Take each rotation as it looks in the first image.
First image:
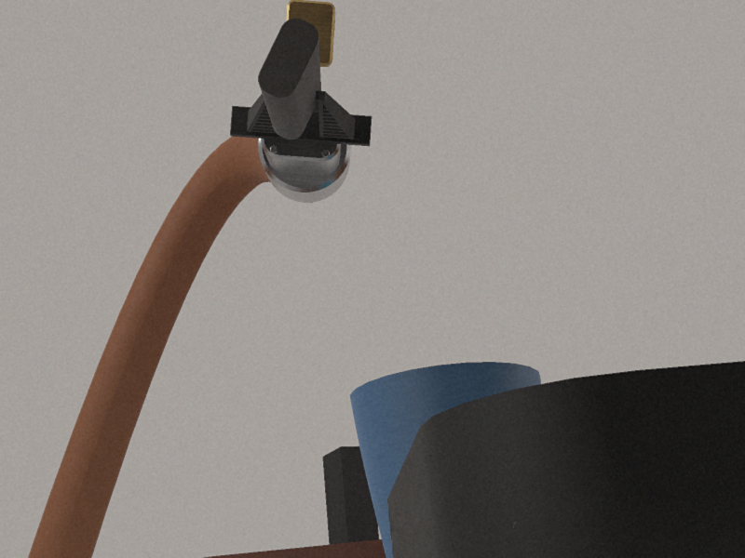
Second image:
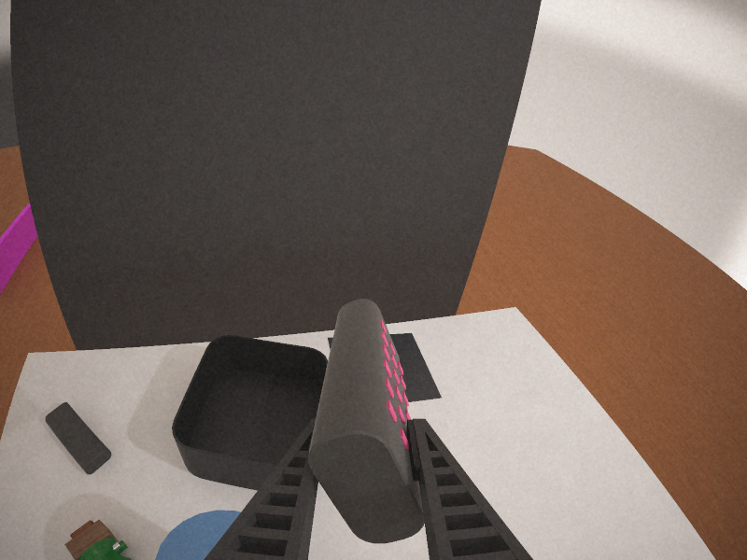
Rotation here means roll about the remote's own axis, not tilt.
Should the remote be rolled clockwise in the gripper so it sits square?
No
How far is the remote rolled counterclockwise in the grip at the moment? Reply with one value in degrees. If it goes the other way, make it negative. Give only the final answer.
-22
